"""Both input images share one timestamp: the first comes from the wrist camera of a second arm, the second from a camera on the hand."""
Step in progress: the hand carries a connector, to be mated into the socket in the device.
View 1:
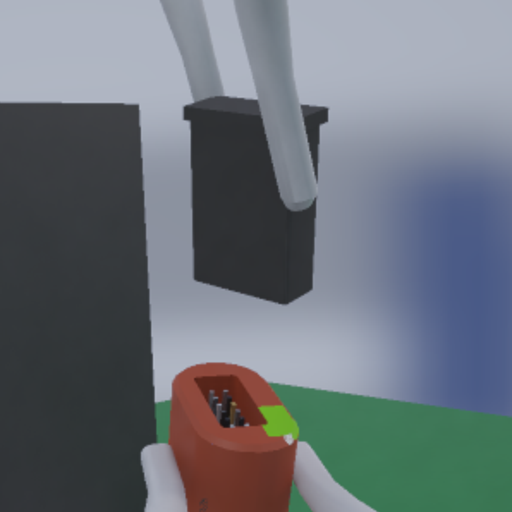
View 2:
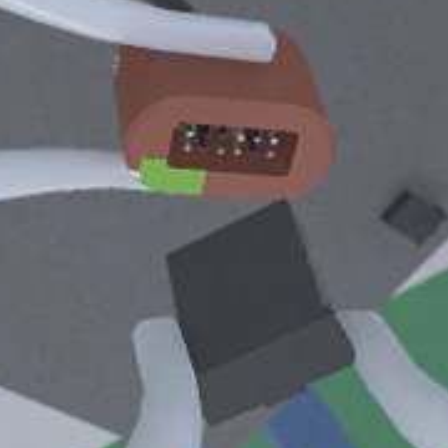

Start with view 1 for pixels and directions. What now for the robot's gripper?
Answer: Swing the connector's rear end 5° right and 2° to the far side, pivoting on its tip. Turn it 36° clockwise, as seen from its rear end. Shift the connector 1.8 mm left and 1.9 mm to the far side. Then slide it straight in.
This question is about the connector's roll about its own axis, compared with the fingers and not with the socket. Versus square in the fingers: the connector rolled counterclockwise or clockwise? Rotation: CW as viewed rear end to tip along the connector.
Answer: Counterclockwise
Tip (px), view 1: [251, 285]
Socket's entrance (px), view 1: [229, 399]
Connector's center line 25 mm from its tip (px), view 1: [253, 123]
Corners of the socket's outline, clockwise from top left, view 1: [192, 377], [236, 374], [269, 424], [221, 428]
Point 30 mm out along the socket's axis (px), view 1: [245, 228]
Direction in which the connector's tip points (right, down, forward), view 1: [0.08, 0.87, 0.50]
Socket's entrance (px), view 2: [232, 150]
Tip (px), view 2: [235, 245]
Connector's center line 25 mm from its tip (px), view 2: [267, 360]
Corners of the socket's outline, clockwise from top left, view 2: [174, 121], [300, 132], [287, 177], [165, 167]
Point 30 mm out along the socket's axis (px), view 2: [264, 281]
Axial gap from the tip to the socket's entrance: 21.6 mm
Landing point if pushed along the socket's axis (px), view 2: [215, 154]
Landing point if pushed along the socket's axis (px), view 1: [239, 406]
